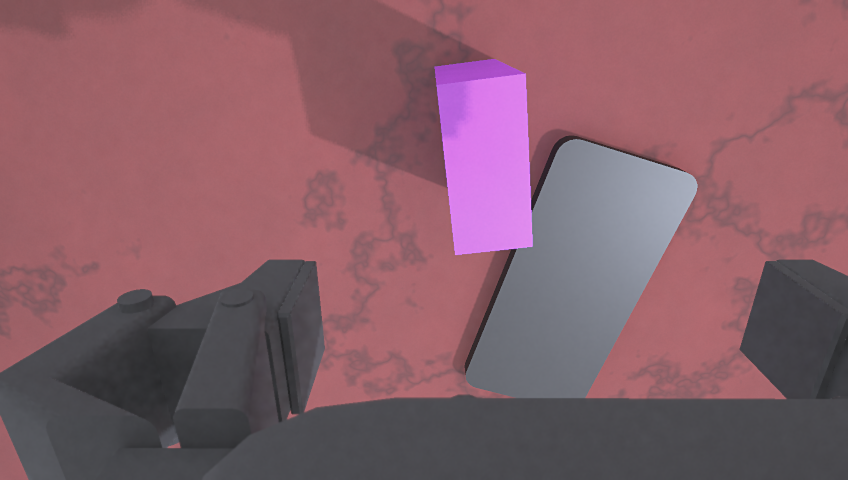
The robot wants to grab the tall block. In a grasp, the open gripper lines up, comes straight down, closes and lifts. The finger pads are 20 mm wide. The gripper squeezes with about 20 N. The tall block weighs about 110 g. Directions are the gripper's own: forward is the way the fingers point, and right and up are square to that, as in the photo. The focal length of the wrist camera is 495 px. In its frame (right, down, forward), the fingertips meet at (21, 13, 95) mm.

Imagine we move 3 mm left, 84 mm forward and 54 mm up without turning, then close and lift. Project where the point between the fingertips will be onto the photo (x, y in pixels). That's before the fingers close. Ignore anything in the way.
(485, 8)

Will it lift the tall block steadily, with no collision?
No.
